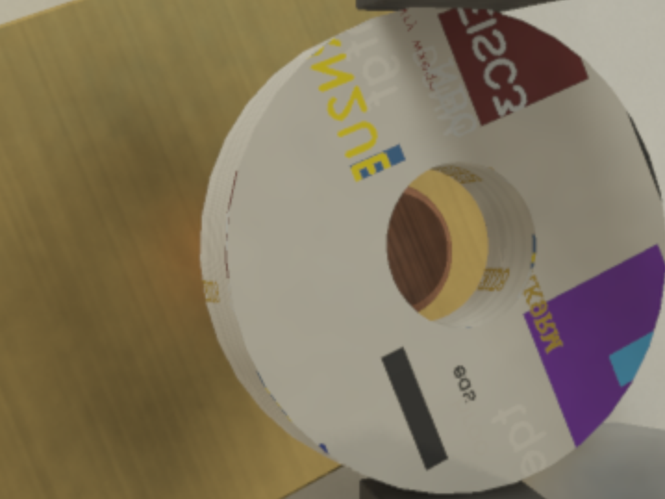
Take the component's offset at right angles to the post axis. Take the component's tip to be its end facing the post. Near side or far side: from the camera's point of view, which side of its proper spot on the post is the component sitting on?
Near side

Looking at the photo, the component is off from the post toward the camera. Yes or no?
Yes

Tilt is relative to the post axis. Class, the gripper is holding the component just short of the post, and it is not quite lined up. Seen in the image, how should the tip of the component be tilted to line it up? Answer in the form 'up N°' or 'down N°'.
down 2°
